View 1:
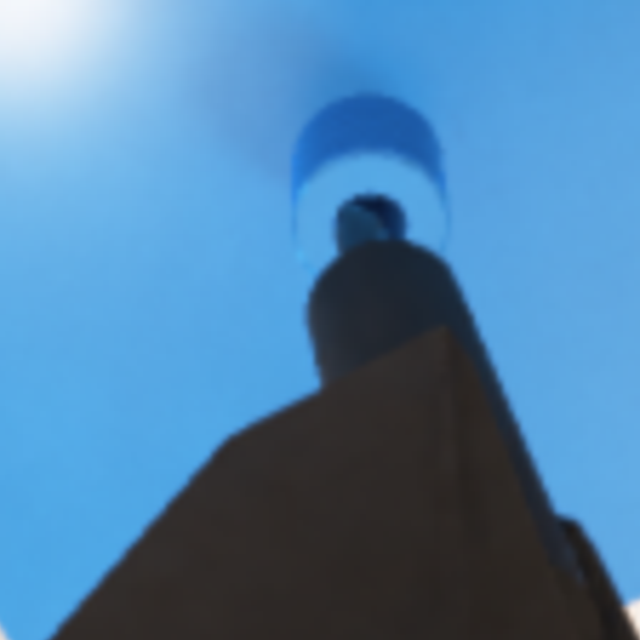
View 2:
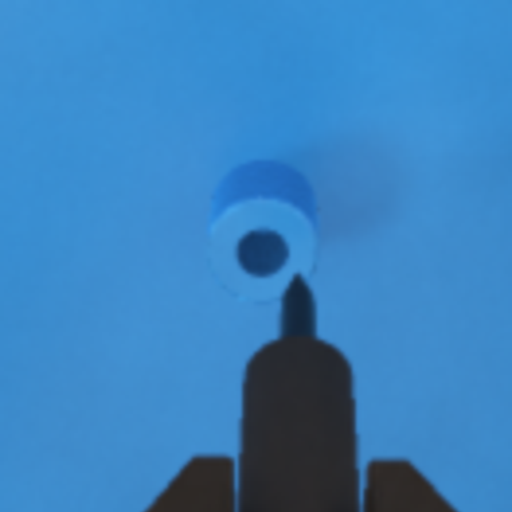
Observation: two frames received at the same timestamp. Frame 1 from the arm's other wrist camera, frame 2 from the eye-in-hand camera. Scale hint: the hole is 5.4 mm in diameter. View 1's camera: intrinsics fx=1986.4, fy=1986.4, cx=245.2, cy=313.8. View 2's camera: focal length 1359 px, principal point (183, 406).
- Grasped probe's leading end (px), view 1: (350, 207)
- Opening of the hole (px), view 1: (370, 226)
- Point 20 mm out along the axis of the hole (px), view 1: (377, 359)
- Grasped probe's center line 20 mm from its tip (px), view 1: (388, 324)
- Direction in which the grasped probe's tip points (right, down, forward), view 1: [-0.07, -0.40, 0.91]
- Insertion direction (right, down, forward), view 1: [0.03, -0.46, 0.89]
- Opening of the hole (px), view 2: (262, 253)
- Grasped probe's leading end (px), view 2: (298, 274)
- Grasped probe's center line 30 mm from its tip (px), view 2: (298, 466)
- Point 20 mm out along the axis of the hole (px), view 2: (259, 344)
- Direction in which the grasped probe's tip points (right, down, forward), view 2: [0.07, -0.60, 0.80]
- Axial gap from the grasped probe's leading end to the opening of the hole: 4.0 mm
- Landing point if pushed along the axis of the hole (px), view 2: (297, 257)
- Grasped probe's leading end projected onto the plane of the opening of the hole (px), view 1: (350, 184)
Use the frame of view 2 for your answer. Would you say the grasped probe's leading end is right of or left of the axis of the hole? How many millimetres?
Right, 3.6 mm
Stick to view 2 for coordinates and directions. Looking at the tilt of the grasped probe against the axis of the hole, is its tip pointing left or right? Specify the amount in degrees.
0°
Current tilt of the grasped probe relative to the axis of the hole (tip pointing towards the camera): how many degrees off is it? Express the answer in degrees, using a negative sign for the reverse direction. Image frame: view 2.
+7
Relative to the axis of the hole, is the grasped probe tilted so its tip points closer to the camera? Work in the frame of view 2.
Yes
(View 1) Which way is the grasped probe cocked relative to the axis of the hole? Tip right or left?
Left
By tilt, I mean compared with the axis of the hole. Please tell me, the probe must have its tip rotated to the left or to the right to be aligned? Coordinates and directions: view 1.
To the right.
